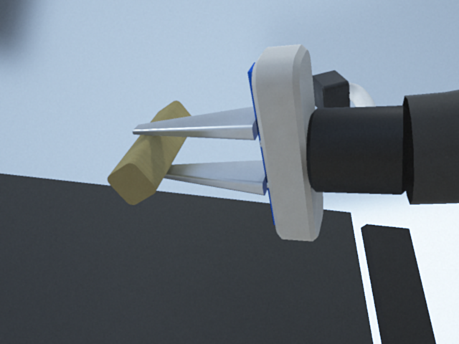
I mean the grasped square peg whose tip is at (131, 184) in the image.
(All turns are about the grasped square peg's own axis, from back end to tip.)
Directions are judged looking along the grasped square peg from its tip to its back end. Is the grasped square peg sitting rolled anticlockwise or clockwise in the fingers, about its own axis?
Anticlockwise

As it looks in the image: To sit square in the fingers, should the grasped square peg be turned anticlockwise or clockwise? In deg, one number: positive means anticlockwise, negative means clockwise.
-27
